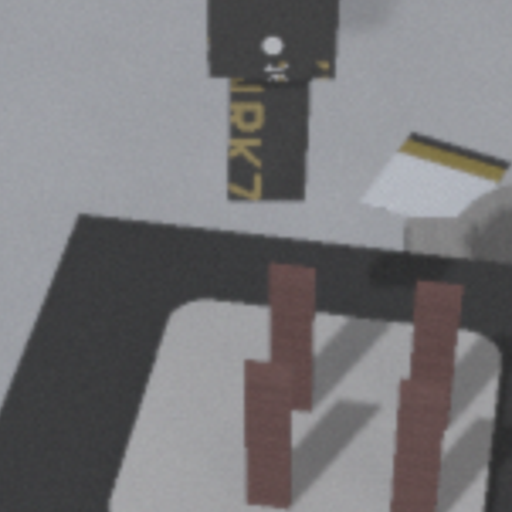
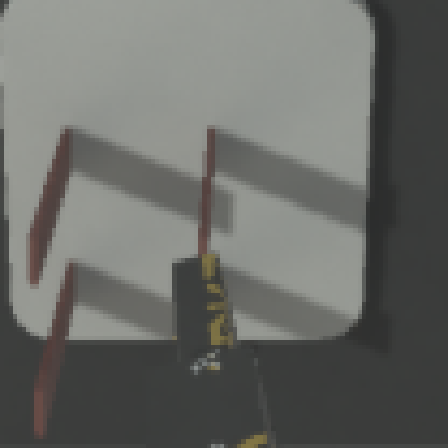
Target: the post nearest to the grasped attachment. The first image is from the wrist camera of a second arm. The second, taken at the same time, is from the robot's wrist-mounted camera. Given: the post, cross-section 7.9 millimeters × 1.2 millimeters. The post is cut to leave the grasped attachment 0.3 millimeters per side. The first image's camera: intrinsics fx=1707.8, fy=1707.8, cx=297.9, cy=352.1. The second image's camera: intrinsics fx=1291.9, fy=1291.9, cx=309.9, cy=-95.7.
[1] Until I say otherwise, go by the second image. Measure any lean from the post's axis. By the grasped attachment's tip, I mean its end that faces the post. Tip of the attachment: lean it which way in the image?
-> Right
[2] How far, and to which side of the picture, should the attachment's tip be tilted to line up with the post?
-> 6° to the right
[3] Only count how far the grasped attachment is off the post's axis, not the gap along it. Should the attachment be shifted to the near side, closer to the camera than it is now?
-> No
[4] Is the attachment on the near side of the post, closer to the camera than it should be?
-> Yes
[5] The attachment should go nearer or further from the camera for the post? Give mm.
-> Further, 5 mm.
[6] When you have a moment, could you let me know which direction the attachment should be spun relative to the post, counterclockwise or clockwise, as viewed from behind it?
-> Clockwise
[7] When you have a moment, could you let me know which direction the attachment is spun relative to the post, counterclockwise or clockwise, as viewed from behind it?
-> Counterclockwise
